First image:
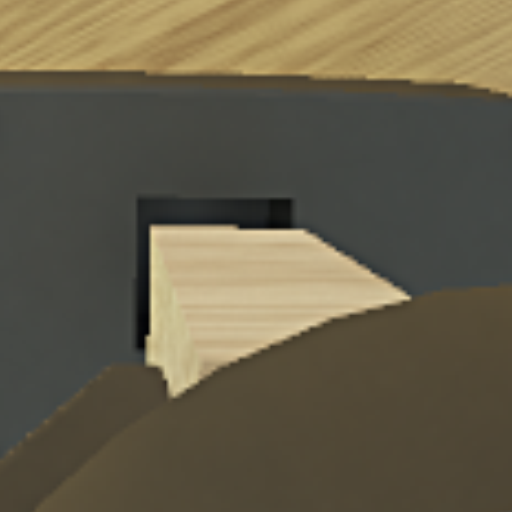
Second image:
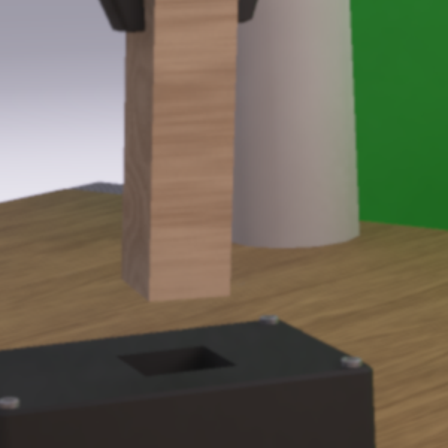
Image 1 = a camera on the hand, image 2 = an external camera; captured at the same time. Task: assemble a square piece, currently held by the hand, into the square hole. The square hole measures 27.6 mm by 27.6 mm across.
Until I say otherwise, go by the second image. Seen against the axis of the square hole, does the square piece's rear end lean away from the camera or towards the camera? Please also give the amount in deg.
4 degrees towards
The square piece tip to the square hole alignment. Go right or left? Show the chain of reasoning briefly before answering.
Tip at (174, 287), square hole at (175, 360)
Gap along the axis ≈ 21.7 mm
Pushed straight in, it lands at (178, 360)
Its miss has a component of 3.1 px right
Scale that way ≈ 3.48 px/mm
Offset = 3.1 / 3.48 = 0.9 mm
Answer: Left
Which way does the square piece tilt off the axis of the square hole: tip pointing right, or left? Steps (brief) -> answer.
Tip at (174, 287)
50 mm back along its center line: (178, 118)
If it were straight, that would be at (166, 116)
The difference has a component of 12.2 px right
At about 3.54 px/mm, that's 12.2 / 3.54 = 3.4 mm
Its rear end leans asin(3.4 / 50) = 4° that way, so its tip points left
Answer: Left
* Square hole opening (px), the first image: (213, 275)
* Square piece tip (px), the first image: (225, 304)
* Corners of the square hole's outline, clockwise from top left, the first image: (137, 197), (294, 199), (286, 351), (134, 350)
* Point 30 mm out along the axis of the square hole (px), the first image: (238, 318)
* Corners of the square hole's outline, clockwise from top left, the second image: (115, 356), (203, 345), (237, 365), (145, 376)
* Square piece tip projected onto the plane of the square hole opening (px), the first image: (208, 274)
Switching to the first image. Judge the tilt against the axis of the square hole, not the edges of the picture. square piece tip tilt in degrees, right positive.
2
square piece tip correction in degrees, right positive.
-2
